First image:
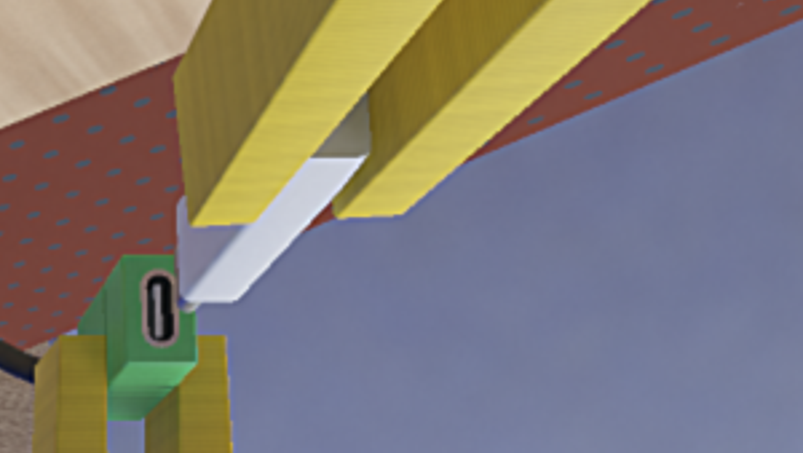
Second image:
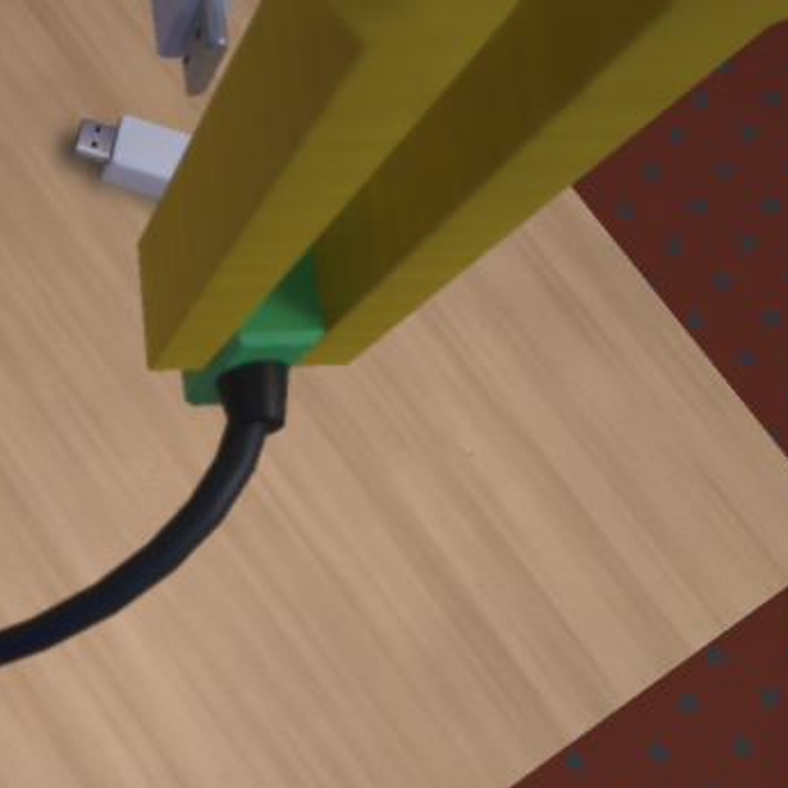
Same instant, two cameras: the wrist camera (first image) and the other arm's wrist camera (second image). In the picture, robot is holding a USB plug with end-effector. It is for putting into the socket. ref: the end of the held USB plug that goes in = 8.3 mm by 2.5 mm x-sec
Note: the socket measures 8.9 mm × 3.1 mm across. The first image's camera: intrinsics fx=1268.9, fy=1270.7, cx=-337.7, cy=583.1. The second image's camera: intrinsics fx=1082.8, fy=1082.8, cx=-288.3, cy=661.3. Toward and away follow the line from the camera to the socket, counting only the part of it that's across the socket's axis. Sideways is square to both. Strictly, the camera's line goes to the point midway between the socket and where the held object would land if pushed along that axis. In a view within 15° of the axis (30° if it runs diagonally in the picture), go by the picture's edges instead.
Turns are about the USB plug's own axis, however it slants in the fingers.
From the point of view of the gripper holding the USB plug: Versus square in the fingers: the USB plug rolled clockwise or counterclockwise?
clockwise
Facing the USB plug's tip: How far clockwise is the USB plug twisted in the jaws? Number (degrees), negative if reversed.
-3
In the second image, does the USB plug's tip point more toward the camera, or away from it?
toward
